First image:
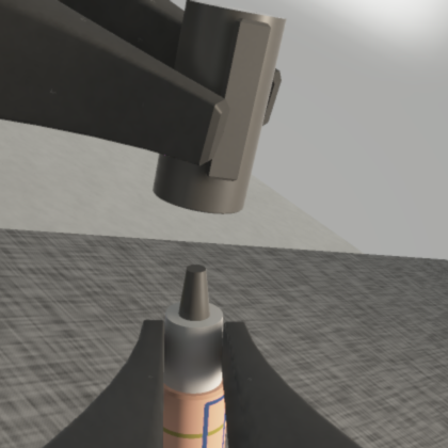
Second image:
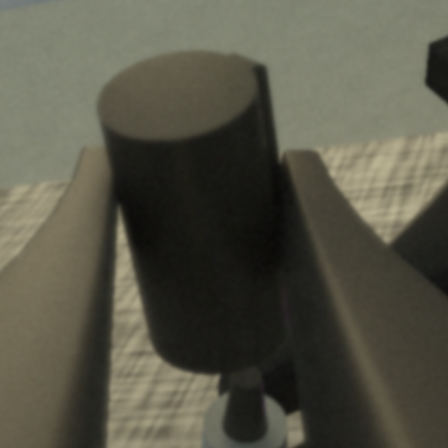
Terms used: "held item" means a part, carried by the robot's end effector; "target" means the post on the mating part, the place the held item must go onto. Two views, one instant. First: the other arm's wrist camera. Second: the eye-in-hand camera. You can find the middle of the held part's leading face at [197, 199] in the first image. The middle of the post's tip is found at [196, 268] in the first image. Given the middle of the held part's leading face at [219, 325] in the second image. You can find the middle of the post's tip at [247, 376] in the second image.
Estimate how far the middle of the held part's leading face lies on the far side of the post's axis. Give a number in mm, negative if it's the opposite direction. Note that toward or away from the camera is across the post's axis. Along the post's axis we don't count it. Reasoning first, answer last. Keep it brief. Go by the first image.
The first image: leading end at [197, 199], post at [196, 268]
The second image: leading end at [219, 325], post at [247, 376]
Let g be the gap along the axis, d the offset away from the first image's camera, and s the offset to the right in the first image
s ≈ -0.3 mm
In the first image it looks 12.6 mm out along the axis: 0.91 g + 0.42 d = 12.6
In the second image it looks -3.5 mm across the axis (right is positive): -0.86 d - 0.52 s = -3.5
Solving: g = 11.9 mm, d = 4.3 mm
Answer: 4.3
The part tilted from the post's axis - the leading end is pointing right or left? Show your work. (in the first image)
Leading end at [197, 199]
30 mm back along its center line: [232, 27]
If it were straight, that would be at [205, 26]
The difference has a component of 27.4 px right
At about 6.02 px/mm, that's 27.4 / 6.02 = 4.6 mm
Its rear end leans asin(4.6 / 30) = 9° that way, so its leading end points left
Answer: left
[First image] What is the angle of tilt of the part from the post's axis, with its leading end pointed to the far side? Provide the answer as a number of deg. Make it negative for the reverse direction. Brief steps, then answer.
If it were straight, the part would be seen about 70° from end-on
It's seen about 76° from end-on
Its rear end leans 76 - 70 = 6° to the far side, so its leading end points to the near side
Answer: -6
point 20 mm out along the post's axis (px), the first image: [201, 164]
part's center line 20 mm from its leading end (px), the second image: [194, 191]
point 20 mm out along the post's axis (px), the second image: [252, 264]
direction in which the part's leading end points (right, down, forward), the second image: [0.18, 0.82, 0.54]
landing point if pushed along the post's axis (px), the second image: [218, 390]
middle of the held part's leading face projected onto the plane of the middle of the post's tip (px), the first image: [195, 259]
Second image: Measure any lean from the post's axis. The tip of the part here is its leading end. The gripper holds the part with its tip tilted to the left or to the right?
The tip is tilted to the right.
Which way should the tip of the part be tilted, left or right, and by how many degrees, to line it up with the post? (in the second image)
Left, 9 degrees
